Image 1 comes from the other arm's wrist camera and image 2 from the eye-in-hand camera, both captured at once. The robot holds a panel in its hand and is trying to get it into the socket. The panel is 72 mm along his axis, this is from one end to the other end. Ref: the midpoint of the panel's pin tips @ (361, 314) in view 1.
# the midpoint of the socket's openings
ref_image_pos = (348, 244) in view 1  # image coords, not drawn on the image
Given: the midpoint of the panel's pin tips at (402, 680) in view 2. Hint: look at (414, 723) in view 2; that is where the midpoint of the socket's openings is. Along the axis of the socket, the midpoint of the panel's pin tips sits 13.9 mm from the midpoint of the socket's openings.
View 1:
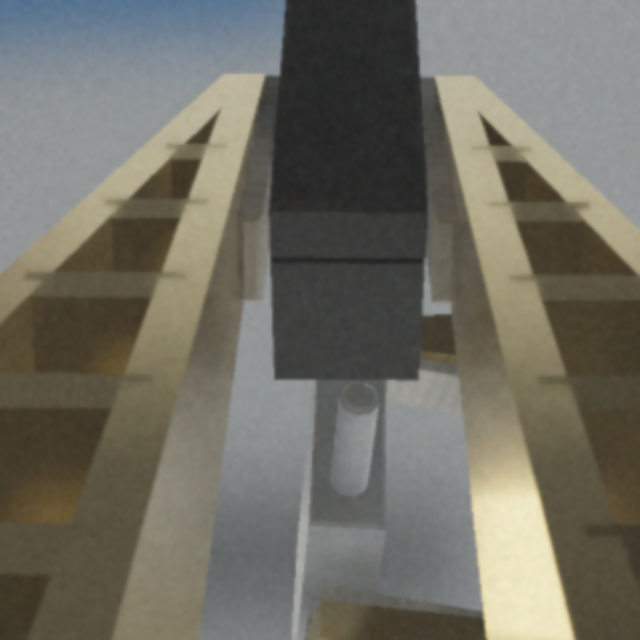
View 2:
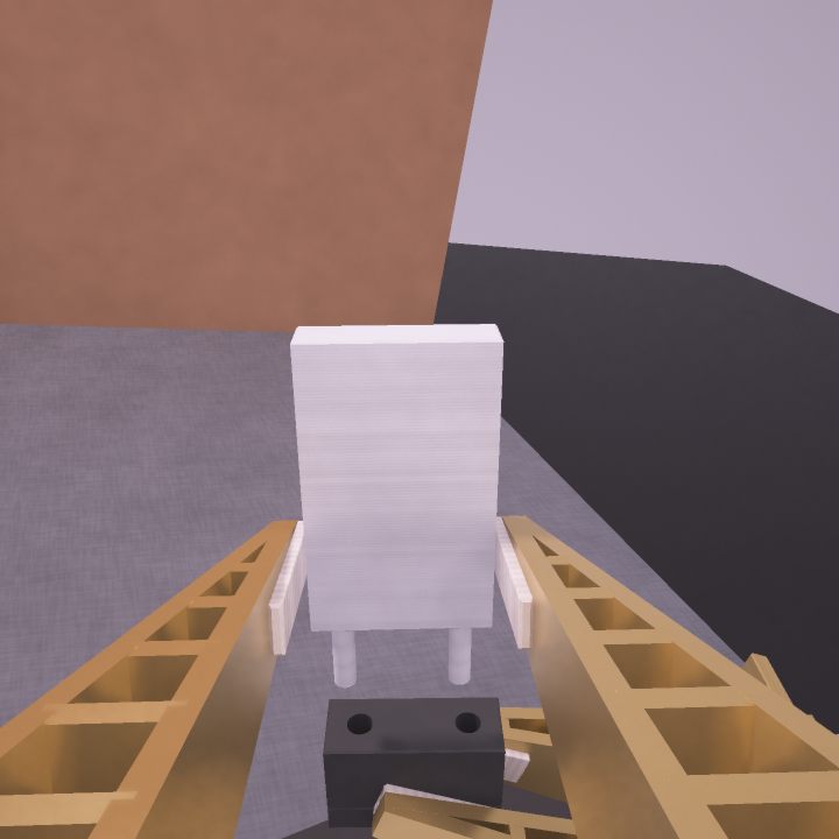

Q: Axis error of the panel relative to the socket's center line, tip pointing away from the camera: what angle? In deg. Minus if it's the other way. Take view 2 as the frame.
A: -4
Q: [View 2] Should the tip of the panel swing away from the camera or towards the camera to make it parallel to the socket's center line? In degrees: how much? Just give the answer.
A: Away, 4°
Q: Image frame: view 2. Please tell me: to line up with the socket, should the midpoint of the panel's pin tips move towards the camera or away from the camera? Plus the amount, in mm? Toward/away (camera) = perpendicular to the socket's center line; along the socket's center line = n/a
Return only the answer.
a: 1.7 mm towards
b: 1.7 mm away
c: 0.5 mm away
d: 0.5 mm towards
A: b
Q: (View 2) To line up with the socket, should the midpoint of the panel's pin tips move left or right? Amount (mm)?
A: Right, 2.2 mm
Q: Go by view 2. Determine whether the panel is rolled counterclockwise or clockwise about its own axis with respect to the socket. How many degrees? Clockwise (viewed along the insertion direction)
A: Counterclockwise, 1°
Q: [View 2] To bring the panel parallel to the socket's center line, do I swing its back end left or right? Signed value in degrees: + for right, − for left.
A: 0
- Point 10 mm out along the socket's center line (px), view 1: (347, 306)
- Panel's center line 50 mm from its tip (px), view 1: (331, 560)
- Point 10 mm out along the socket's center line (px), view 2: (413, 688)
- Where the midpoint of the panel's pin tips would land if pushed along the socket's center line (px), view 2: (403, 729)
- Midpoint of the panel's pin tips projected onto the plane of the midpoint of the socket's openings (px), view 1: (363, 229)
